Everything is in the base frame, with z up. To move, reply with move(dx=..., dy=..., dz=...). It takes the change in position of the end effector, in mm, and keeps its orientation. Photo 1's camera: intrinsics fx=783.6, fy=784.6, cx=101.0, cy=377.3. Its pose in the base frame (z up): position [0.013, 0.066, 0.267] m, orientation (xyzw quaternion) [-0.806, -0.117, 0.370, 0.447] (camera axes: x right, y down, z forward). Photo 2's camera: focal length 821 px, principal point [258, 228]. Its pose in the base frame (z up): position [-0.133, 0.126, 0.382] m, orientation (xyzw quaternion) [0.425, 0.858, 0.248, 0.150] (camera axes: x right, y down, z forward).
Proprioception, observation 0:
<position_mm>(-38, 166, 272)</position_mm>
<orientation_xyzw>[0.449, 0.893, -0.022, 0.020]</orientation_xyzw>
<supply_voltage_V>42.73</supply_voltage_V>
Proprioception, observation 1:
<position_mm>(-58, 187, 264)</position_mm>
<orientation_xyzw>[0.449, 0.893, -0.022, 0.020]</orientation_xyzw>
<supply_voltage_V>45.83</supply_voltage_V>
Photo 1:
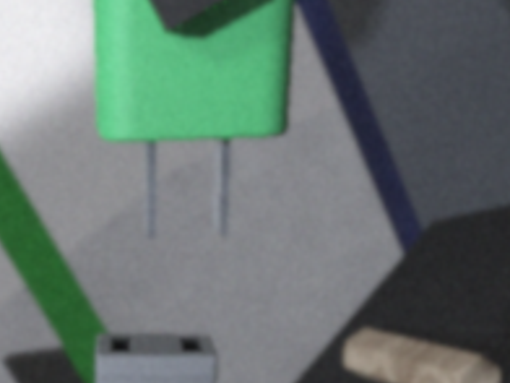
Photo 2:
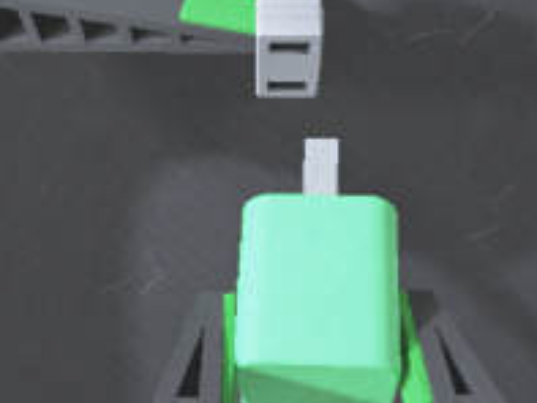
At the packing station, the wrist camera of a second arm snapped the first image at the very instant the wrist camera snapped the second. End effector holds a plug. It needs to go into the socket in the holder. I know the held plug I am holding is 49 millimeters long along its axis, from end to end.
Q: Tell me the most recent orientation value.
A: [0.449, 0.893, -0.022, 0.020]

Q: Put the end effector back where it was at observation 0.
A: move(dx=20, dy=-21, dz=8)
